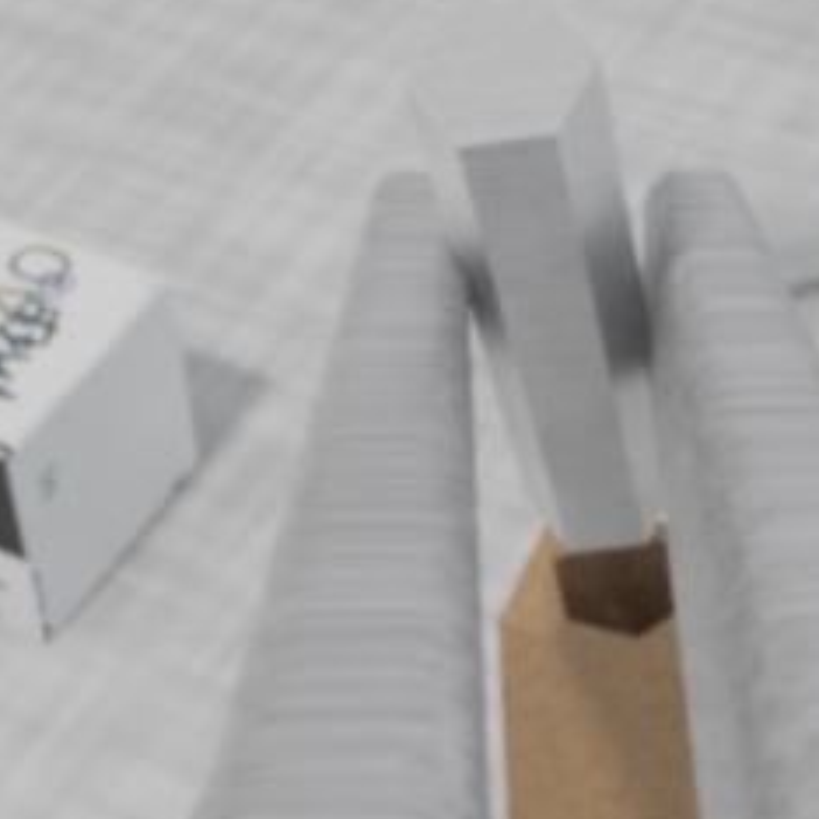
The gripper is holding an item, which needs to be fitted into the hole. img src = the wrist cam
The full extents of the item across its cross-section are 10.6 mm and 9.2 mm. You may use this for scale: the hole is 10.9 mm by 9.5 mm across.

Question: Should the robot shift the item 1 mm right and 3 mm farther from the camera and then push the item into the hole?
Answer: No. Tilt the item's back end 6 degrees right and 16 degrees farther from the camera, pivoting on its tip. Roll it 23 degrees clockwise, as seen from its back end. Then make that move, and slide it straight in.
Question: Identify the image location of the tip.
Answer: (602, 488)
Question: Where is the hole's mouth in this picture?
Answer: (623, 581)
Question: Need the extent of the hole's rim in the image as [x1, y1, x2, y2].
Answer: [554, 528, 692, 636]
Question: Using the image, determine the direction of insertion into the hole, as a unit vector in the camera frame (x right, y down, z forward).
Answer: [0.02, 0.77, 0.64]
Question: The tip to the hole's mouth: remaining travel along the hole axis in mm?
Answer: 13 mm
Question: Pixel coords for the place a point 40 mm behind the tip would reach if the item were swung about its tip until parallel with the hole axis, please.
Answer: (599, 19)
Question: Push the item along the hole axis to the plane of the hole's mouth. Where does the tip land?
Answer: (603, 610)
